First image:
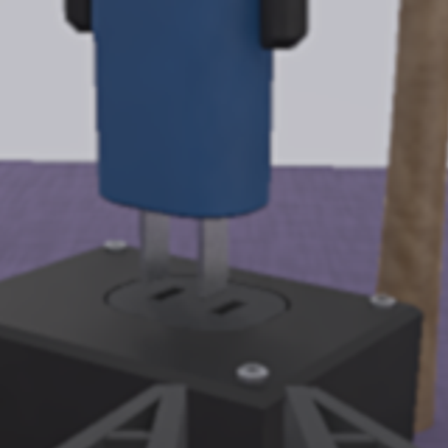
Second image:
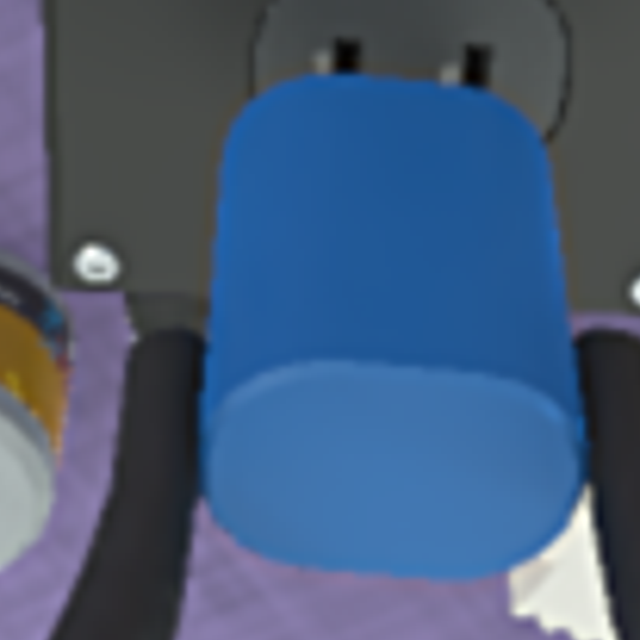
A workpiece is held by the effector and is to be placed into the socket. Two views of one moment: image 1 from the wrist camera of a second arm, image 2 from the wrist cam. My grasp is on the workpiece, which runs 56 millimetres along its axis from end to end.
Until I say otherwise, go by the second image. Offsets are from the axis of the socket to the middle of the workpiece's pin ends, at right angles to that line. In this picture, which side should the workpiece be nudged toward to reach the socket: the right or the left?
It should be nudged toward the right.

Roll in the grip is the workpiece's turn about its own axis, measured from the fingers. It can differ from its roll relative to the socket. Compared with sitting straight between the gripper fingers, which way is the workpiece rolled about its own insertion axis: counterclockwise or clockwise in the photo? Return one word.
clockwise

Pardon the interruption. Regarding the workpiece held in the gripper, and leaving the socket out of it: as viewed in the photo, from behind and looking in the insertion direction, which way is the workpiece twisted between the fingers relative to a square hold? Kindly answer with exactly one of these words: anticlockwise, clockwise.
clockwise
